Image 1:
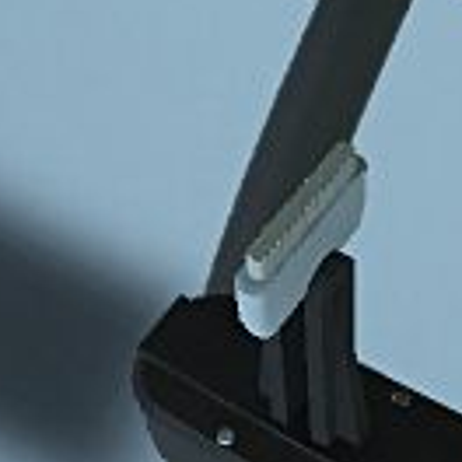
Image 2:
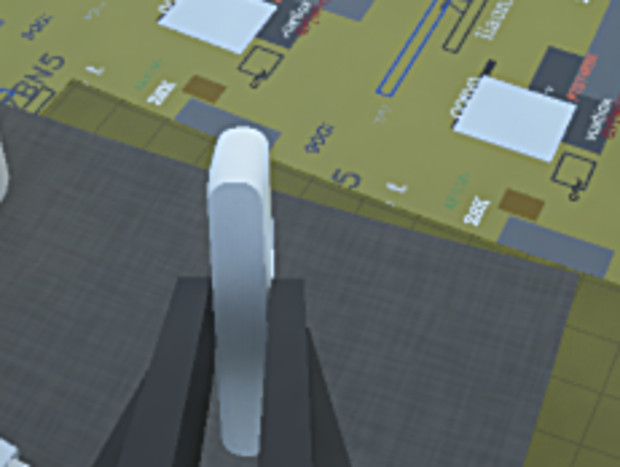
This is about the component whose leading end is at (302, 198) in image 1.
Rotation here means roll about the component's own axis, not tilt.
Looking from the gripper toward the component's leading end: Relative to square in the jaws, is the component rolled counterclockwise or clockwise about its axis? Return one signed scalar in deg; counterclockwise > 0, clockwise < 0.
2
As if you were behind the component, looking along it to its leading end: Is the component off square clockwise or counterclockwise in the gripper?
counterclockwise
